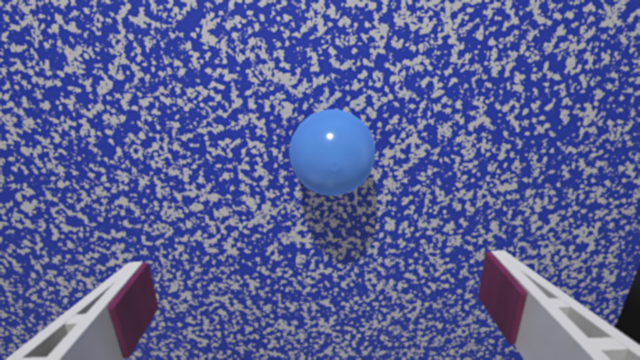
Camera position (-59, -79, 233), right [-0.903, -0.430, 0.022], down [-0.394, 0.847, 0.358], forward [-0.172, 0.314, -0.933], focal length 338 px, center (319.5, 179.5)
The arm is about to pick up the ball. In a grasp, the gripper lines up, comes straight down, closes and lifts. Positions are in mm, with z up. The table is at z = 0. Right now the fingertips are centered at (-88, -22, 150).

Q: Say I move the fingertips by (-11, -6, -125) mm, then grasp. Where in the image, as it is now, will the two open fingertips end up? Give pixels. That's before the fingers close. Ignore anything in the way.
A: (258, 157) and (410, 153)

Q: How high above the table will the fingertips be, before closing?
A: 25 mm

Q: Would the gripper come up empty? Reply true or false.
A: false
